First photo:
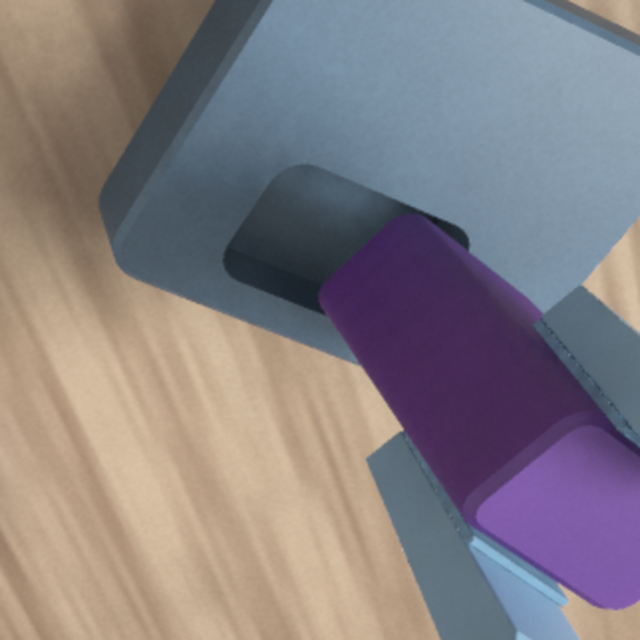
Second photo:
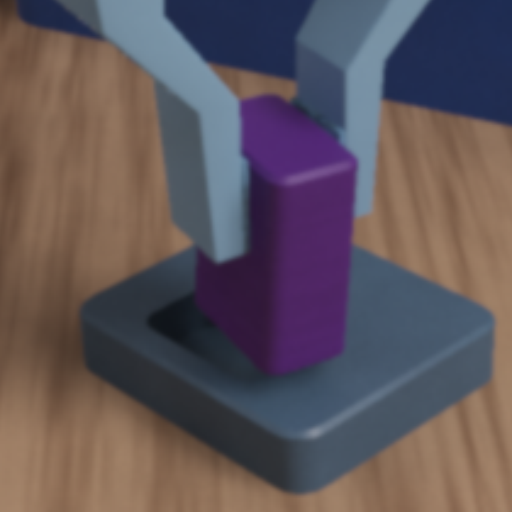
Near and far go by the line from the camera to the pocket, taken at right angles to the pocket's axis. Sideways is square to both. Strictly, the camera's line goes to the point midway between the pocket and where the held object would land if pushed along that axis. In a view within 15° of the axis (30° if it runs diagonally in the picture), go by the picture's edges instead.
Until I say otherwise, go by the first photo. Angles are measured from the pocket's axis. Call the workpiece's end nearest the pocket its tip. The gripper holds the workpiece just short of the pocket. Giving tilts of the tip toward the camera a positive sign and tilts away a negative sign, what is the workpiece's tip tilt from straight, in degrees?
+3°
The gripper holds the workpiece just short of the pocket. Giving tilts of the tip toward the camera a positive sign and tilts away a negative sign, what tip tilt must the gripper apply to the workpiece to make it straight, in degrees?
-3°
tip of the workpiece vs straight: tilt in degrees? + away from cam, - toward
-3°
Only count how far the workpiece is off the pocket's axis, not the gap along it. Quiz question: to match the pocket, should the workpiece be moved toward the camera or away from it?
Toward it
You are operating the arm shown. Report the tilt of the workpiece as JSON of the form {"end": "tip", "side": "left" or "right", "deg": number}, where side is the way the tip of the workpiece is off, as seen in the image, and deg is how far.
{"end": "tip", "side": "left", "deg": 3}
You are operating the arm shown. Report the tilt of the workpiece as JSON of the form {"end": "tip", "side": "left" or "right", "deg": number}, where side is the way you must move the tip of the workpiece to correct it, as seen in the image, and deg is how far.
{"end": "tip", "side": "right", "deg": 3}
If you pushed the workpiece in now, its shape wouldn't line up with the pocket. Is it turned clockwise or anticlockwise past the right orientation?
It's turned clockwise past it.
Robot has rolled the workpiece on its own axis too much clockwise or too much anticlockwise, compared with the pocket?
clockwise
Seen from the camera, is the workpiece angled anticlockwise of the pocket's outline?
No
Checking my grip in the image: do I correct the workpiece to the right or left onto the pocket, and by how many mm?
Left, 4.8 mm
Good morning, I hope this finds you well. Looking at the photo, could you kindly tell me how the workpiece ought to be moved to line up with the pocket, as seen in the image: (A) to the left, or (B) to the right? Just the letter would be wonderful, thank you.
A
